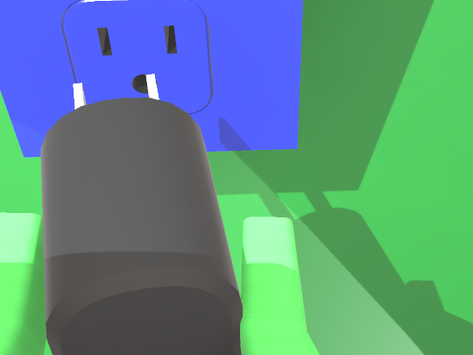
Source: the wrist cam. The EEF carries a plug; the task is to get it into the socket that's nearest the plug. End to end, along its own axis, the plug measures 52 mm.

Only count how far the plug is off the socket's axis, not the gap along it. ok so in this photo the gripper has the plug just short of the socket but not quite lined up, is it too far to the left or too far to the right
too far to the left
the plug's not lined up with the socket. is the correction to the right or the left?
to the right
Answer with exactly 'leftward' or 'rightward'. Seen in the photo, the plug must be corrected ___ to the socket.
rightward
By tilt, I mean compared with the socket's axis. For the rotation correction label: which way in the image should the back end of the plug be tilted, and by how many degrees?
Left, 9°
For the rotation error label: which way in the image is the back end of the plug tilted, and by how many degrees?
Right, 9°
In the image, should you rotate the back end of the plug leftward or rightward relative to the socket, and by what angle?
Leftward, 9°
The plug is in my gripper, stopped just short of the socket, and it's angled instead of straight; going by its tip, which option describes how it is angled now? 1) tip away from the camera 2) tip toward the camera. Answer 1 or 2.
1
